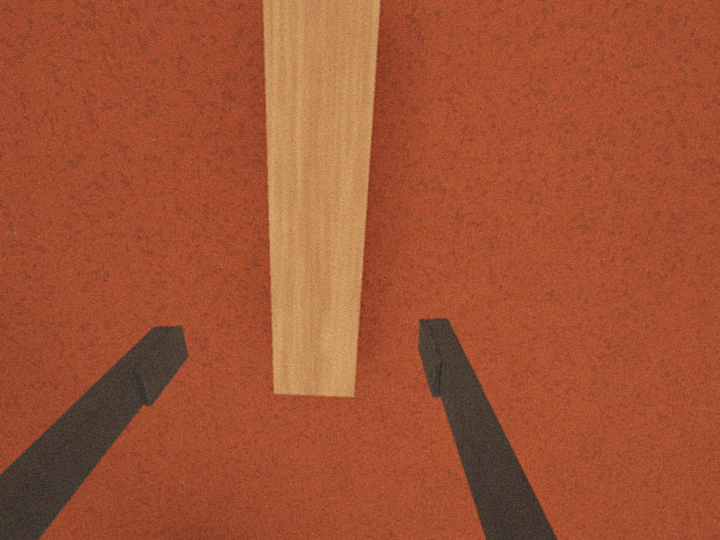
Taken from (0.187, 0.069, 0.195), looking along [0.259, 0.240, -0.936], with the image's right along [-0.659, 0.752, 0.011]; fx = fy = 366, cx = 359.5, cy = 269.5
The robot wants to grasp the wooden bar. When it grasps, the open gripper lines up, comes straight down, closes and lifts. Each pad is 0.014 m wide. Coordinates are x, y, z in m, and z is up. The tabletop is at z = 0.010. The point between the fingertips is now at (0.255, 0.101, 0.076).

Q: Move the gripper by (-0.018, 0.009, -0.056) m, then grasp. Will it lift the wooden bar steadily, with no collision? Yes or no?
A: Yes

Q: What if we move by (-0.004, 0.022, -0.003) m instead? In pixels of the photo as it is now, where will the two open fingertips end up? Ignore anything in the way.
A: (244, 361) and (464, 355)

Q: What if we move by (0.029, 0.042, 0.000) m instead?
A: (235, 441) and (441, 435)
